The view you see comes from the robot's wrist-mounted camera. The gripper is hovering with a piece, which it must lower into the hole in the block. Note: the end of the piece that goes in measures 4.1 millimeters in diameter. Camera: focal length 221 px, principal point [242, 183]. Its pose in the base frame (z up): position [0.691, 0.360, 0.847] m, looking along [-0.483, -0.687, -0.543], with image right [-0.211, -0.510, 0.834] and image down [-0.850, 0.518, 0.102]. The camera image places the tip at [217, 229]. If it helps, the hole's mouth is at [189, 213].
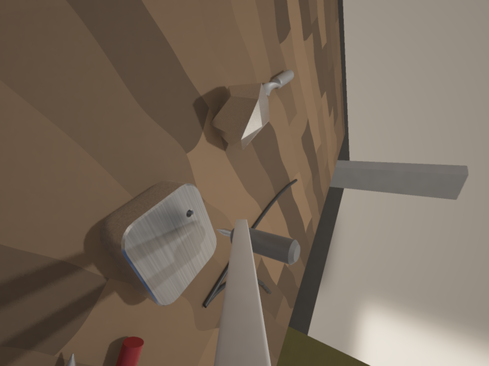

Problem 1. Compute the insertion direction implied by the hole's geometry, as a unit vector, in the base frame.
[0.00, 0.00, -1.00]

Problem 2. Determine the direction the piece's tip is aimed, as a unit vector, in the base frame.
[-0.02, -0.03, -1.00]

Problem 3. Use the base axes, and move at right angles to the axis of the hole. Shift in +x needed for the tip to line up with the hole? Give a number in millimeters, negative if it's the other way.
16.7

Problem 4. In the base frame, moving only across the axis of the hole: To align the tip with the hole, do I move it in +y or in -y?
+y

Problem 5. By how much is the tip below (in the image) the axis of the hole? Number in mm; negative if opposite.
4.8

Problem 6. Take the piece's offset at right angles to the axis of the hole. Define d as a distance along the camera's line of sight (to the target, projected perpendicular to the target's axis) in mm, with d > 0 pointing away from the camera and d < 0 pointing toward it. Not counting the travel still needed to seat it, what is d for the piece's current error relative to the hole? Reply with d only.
17.8

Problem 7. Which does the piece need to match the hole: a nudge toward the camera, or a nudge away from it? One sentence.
It needs a nudge toward the camera.

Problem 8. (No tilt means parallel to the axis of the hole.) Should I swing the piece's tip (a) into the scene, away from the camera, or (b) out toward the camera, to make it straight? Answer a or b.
b

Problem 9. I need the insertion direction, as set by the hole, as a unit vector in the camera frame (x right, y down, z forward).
[-0.83, -0.10, 0.54]

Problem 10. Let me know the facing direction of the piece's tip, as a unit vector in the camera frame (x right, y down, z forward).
[-0.81, -0.10, 0.57]

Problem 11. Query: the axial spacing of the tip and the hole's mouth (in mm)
8.8 mm

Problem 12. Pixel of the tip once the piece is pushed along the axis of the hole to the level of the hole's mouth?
[206, 226]

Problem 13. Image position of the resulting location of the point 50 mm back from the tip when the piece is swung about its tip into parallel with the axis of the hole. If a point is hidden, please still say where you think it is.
[294, 251]
